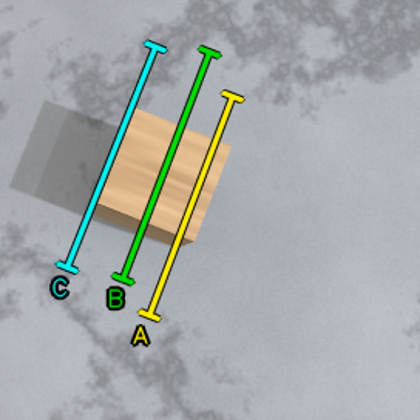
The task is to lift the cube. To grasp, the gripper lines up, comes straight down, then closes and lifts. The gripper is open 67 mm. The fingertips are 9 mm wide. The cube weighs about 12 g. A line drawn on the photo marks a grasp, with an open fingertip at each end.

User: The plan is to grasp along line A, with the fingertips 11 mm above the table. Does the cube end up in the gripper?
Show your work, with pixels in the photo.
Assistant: Open fingertips: [149, 315] and [232, 96]
Way in: clear.
The fingers overlap it by 17 mm from their tips.
Width at the pads: 27 mm
Once gripped, the pads press on it head-on.
Weight: about 12 g
Center of mass: [157, 181], 12 mm horizontally from the middle of where it's gripped
The pads can hold that.
Answer: Yes.
